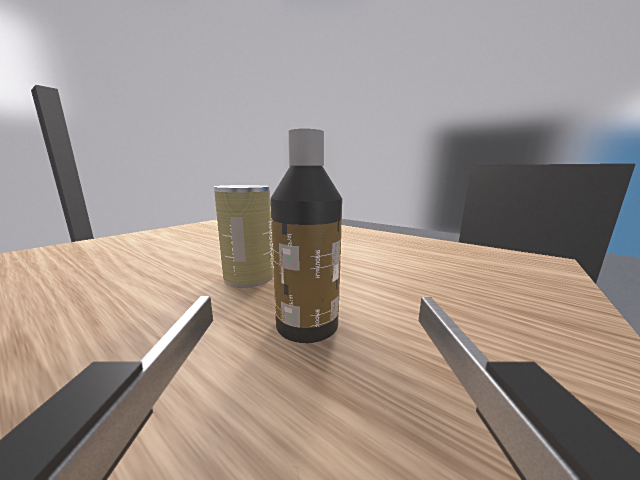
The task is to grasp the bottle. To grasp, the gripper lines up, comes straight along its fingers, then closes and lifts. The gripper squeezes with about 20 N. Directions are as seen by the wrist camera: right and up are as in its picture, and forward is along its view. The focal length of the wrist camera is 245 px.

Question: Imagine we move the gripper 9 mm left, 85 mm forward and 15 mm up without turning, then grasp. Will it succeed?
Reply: Yes
